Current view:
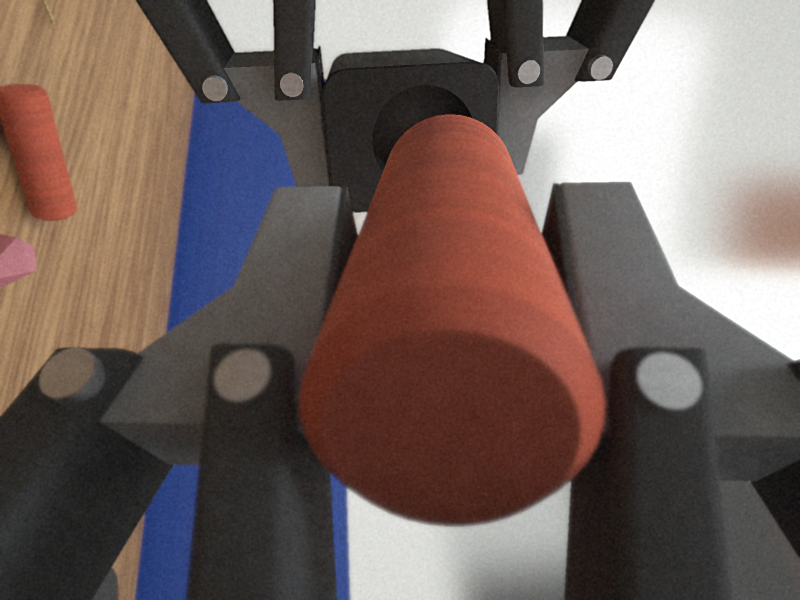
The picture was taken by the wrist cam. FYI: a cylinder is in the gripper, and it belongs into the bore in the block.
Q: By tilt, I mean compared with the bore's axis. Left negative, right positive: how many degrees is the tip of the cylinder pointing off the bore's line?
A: 9°

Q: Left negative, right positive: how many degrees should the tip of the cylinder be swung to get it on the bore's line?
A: -9°

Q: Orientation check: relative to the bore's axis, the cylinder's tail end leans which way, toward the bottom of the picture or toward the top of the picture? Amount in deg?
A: Down, 1°

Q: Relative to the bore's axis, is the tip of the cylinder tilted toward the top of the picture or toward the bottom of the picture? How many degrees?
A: Up, 1°

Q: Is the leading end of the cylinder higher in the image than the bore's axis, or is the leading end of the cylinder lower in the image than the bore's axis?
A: Lower
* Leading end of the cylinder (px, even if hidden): (448, 177)
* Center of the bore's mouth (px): (424, 140)
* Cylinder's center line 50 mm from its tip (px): (448, 329)
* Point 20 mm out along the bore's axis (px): (438, 163)
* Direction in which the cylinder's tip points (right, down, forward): [0.08, -0.48, 0.87]
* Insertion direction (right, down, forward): [-0.08, -0.46, 0.88]

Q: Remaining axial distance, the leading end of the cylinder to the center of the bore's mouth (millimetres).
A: Can't tell exactly when looking along the axis: roughly 22 to 35 mm. A look from the side would settle it.
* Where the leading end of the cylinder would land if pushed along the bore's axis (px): (429, 147)
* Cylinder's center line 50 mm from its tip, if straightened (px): (536, 321)
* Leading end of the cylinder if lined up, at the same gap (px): (441, 169)
